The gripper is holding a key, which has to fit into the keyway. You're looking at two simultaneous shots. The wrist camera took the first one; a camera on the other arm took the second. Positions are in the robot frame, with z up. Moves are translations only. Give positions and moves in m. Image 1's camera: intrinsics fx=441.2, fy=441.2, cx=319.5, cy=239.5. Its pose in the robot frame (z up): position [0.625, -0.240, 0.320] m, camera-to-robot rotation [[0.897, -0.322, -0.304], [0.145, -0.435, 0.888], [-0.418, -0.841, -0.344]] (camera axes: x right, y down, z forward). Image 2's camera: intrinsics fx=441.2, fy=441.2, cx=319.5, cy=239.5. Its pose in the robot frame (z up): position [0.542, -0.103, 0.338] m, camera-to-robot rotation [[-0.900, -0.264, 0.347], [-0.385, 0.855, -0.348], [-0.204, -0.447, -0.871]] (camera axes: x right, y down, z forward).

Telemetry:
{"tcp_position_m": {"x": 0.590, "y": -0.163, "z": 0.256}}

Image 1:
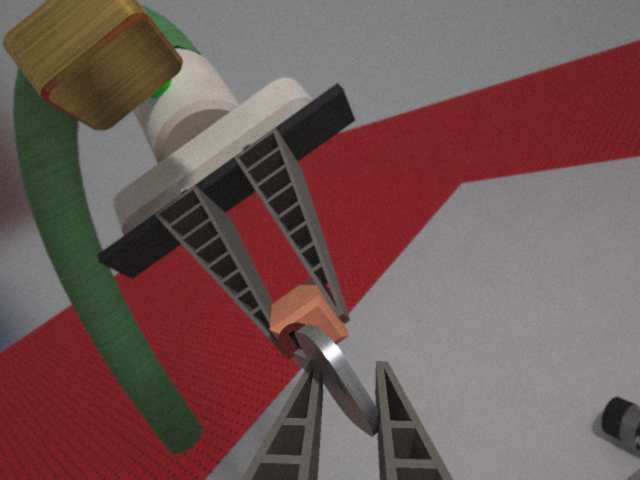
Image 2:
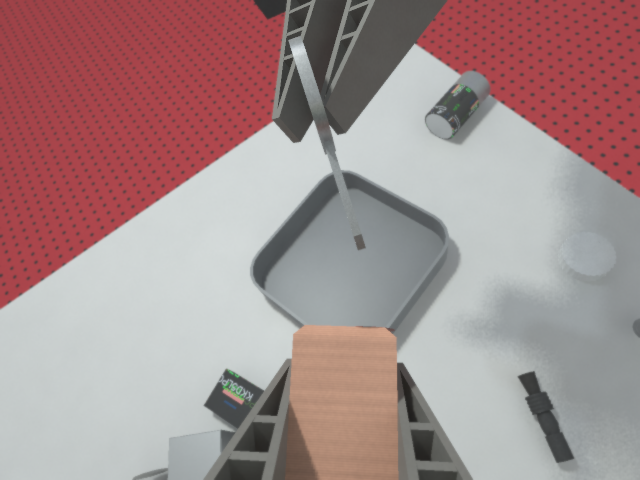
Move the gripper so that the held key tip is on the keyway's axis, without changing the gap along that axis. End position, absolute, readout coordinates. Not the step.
{"x": 0.589, "y": -0.164, "z": 0.255}
